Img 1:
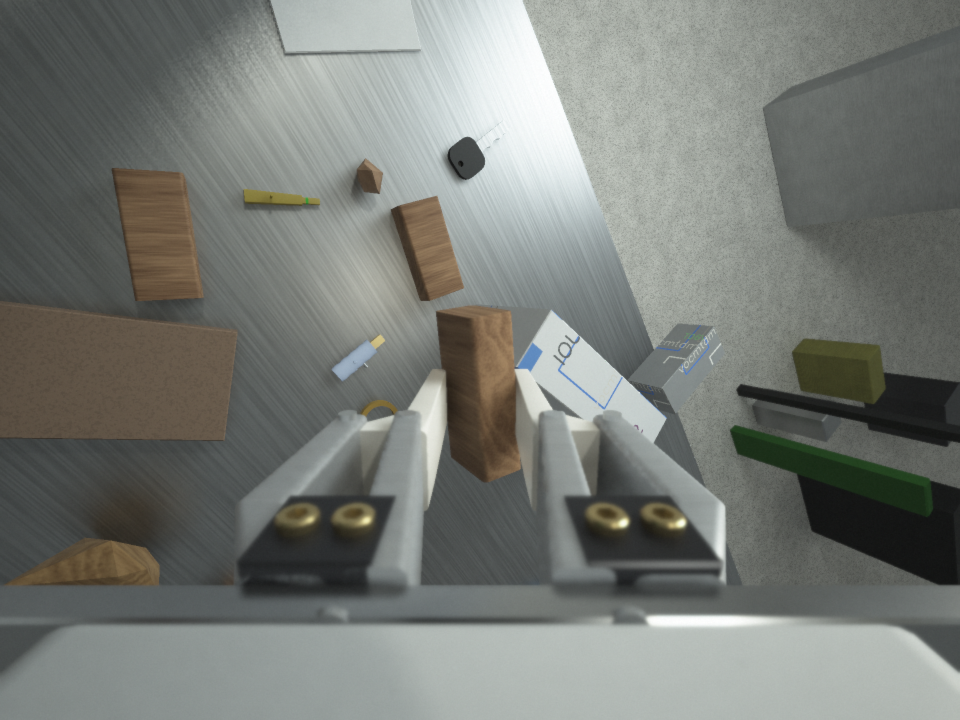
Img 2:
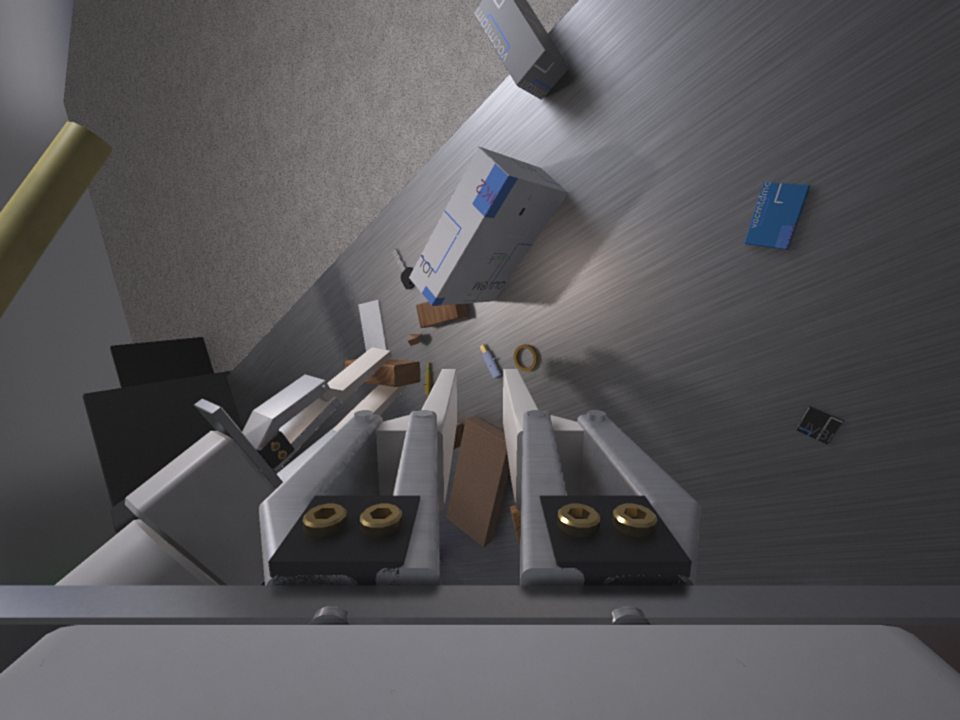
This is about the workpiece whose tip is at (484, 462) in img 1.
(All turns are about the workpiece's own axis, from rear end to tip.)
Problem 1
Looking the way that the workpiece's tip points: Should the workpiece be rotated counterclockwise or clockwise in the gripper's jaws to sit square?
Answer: clockwise
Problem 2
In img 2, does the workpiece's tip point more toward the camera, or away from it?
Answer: toward
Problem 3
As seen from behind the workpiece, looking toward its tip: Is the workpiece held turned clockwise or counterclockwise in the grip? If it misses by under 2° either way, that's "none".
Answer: counterclockwise
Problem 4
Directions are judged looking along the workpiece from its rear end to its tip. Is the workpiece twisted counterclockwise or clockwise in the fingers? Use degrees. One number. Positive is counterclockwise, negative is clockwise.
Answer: 31
